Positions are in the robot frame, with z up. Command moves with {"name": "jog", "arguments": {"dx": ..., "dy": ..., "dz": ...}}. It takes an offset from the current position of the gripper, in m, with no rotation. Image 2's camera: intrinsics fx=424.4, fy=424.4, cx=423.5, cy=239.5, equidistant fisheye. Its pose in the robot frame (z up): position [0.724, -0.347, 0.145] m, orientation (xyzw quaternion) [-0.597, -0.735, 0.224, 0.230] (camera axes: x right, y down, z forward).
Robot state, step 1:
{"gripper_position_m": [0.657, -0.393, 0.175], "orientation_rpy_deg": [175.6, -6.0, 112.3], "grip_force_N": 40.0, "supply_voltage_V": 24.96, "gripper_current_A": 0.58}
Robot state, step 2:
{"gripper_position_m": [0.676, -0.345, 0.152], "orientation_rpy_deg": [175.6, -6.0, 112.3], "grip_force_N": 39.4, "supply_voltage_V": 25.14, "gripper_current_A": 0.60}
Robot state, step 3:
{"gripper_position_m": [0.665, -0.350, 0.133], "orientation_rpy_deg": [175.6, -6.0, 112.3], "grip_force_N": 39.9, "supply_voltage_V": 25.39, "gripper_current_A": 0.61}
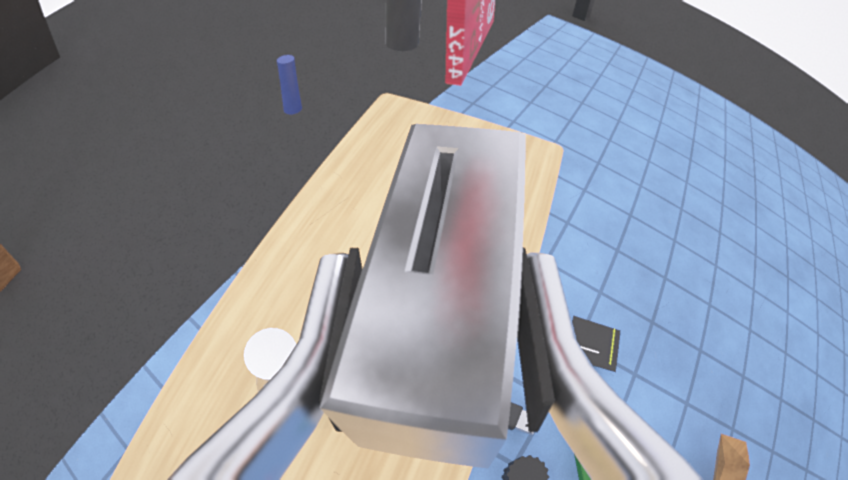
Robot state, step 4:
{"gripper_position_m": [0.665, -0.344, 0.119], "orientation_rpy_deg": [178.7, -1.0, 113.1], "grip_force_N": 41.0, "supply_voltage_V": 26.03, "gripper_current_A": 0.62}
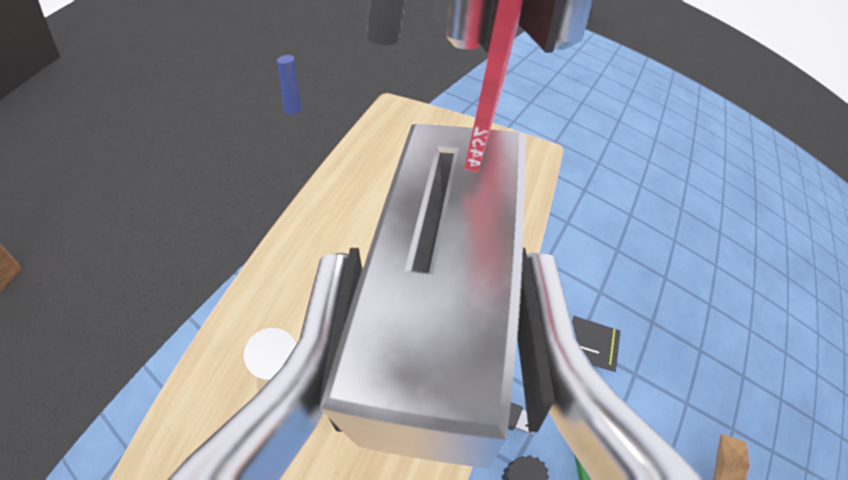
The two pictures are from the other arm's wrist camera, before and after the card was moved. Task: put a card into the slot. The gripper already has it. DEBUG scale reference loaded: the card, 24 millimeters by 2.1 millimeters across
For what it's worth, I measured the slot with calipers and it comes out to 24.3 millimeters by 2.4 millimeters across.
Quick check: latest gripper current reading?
0.62 A

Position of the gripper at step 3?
[0.665, -0.350, 0.133]

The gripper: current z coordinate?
0.119
